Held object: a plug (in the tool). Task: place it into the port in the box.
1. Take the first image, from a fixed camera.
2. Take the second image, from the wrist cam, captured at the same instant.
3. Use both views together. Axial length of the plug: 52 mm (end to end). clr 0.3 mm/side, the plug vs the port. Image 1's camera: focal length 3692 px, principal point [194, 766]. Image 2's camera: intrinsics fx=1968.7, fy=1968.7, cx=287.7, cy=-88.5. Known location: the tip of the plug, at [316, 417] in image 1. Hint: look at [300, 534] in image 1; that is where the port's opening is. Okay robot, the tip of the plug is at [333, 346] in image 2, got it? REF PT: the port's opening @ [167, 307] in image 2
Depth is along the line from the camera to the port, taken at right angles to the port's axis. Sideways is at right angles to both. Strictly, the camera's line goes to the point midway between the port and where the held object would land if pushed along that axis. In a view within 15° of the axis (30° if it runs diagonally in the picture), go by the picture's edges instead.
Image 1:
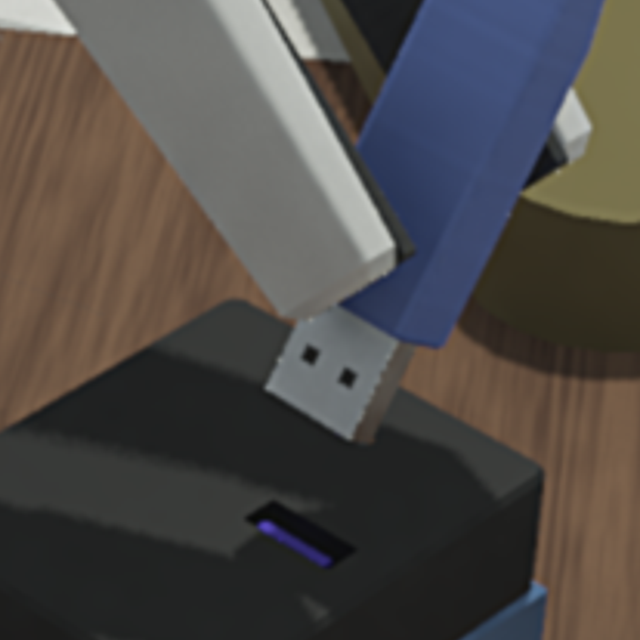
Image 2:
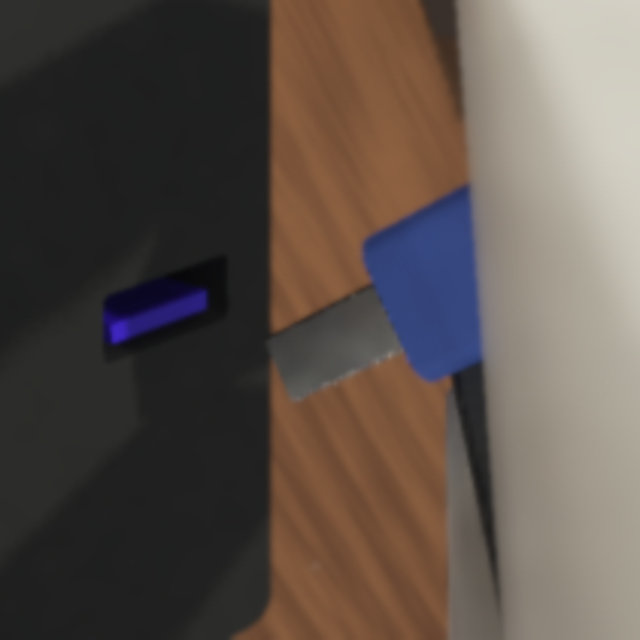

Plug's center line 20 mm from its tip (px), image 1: [400, 245]
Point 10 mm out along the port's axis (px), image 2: [269, 341]
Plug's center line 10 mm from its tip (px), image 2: [435, 295]
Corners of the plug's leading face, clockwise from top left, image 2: [260, 339], [374, 292], [401, 352], [289, 404]
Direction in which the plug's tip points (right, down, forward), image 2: [-0.64, 0.46, 0.61]
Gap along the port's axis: 15.3 mm
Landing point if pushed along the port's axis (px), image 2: [173, 293]
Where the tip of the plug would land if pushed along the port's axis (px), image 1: [309, 532]
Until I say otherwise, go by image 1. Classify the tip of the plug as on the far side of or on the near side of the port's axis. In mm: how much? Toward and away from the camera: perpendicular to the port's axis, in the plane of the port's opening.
0.3 mm to the far side
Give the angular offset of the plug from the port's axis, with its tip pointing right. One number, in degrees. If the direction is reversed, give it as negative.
-22.3
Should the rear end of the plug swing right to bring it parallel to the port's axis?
No
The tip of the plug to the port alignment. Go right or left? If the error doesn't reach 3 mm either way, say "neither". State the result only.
neither
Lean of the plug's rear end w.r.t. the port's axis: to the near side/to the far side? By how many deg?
25.7° to the far side
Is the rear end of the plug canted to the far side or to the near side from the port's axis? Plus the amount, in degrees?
25.7° to the far side
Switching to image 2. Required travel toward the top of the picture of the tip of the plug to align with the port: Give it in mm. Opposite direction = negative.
-1.1
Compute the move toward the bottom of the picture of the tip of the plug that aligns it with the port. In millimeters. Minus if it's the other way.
1.1
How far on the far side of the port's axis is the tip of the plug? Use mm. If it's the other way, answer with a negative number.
0.1
